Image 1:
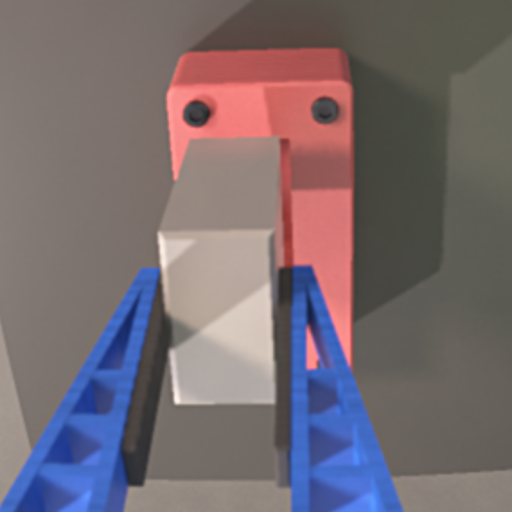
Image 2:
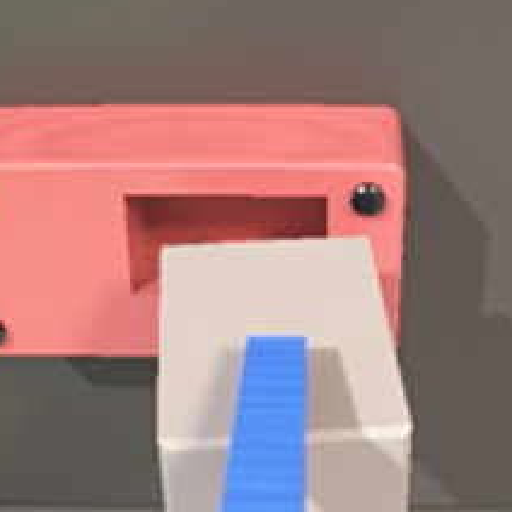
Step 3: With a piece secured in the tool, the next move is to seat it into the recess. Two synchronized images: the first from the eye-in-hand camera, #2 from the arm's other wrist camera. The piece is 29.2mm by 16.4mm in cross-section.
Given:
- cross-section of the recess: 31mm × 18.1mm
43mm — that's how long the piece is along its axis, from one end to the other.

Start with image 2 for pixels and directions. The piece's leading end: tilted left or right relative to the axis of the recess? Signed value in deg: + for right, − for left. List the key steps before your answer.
Leading end at (265, 286)
10 mm back along its center line: (269, 326)
If it were straight, that would be at (262, 326)
The difference has a component of 7.3 px right
At about 7.2 px/mm, that's 7.3 / 7.2 = 1.0 mm
Its rear end leans asin(1.0 / 10) = 6° that way, so its leading end points left
So: -6

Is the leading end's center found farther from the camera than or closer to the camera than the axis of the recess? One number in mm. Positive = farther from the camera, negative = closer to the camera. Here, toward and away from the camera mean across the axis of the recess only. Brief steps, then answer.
Image 2: leading end at (265, 286), recess at (226, 246)
Image 1: leading end at (238, 209), recess at (247, 209)
Let g be the gap along the axis, d the offset away from image 2's camera, and s the offset to the right in image 2
s ≈ 6.4 mm
In image 2 it looks 5.0 mm out along the axis: 0.53 g + 0.85 d - 0.03 s = 5.0
In image 1 it looks -1.6 mm across the axis (right is positive): 1.0 d - 0.01 s = -1.6
Solving: g = 12.3 mm, d = -1.5 mm
So: -1.5
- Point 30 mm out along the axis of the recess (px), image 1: (239, 291)
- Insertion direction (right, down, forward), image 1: [0.01, -0.40, 0.92]
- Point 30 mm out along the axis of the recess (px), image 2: (211, 365)
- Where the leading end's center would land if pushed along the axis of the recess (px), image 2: (269, 242)
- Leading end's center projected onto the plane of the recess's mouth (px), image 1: (241, 180)

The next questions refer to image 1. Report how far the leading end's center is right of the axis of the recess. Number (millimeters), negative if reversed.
-1.6

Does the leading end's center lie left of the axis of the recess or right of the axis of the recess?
Left
